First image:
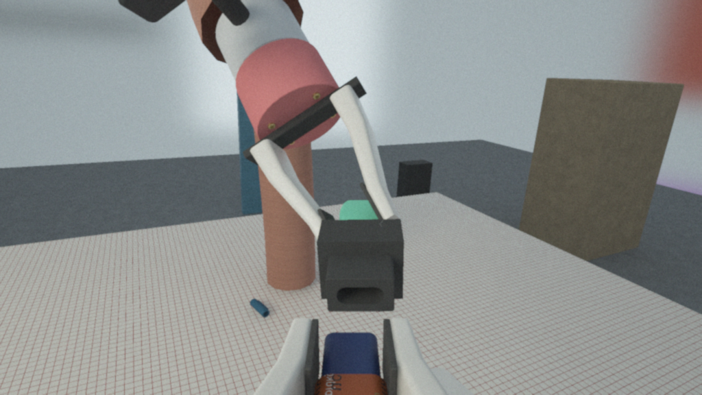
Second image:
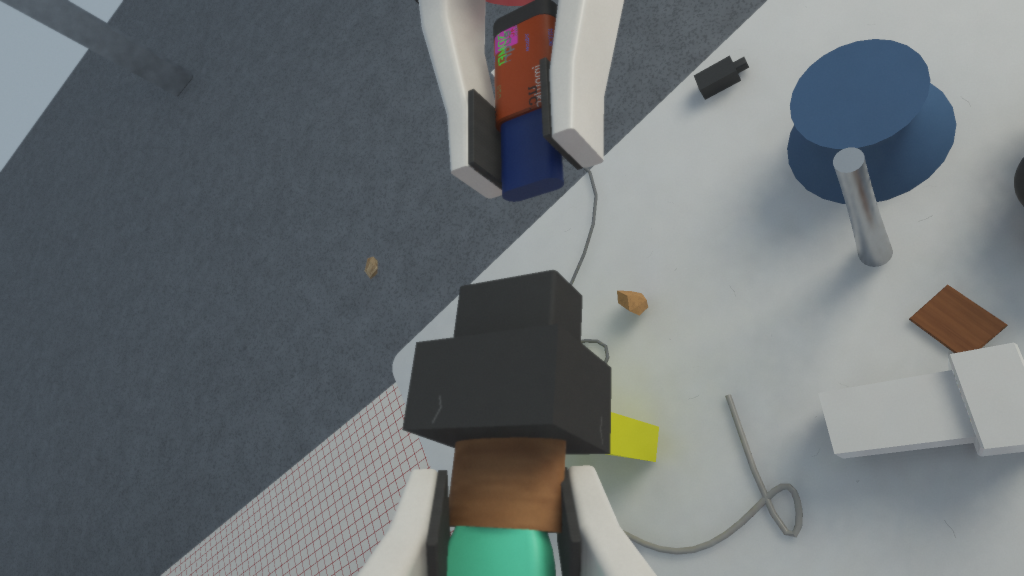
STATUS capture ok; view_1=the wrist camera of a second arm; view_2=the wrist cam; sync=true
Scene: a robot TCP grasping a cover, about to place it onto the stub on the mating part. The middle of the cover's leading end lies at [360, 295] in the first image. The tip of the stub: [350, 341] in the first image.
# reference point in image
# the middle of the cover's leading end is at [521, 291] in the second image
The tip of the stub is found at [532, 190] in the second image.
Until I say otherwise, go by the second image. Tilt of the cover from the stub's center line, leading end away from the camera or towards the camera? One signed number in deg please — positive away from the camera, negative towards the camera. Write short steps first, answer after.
If it were straight, the cover would be seen about 71° from end-on
It's seen about 65° from end-on
Its tail end leans 71 - 65 = 6° towards the camera, so its leading end points away from the camera
Answer: 6

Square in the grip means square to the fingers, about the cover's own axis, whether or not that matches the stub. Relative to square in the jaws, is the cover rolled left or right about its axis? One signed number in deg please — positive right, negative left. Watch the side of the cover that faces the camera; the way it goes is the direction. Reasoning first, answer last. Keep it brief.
Across its leading end, its midline runs from [475, 298] to [570, 283]
Square in the fingers, that would run from [467, 286] to [575, 295]
So it's rolled about 30° left
Answer: -30

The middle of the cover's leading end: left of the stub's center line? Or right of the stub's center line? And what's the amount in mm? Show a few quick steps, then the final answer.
Leading end at [521, 291], stub at [532, 190]
Gap along the axis ≈ 31.1 mm
Pushed straight on, it lands at [518, 192]
Its miss has a component of 14.5 px left
Scale that way ≈ 3.37 px/mm
Offset = 14.5 / 3.37 = 4.3 mm
Answer: left, 4.3 mm

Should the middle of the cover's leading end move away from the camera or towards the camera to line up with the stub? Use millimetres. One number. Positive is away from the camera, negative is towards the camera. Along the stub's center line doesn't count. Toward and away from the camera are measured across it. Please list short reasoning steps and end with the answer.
The second image: leading end at [521, 291], stub at [532, 190]
The first image: leading end at [360, 295], stub at [350, 341]
Let g be the gap along the axis, d the offset away from the second image's camera, and s the offset to the right in the second image
s ≈ -4.3 mm
In the second image it looks 27.8 mm out along the axis: 0.88 g + 0.48 d + 0.01 s = 27.8
In the first image it looks 19.1 mm out along the axis: 0.58 g - 0.71 d - 0.4 s = 19.1
Solving: g = 31.1 mm, d = 0.9 mm
Answer: -0.9

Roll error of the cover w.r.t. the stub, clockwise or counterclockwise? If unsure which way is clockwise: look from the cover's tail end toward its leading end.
clockwise

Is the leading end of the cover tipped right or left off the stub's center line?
right

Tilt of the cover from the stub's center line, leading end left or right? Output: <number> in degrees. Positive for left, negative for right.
-6
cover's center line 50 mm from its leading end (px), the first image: [361, 239]
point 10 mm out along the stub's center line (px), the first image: [350, 325]
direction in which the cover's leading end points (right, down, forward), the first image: [-0.04, 0.41, -0.91]
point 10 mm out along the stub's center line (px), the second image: [533, 220]
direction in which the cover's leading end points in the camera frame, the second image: [0.08, -0.90, 0.42]
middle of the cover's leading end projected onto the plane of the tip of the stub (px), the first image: [362, 338]

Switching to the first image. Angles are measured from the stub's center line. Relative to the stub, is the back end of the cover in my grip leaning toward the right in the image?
Yes

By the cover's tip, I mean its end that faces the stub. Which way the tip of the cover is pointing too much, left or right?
It points too much to the left.
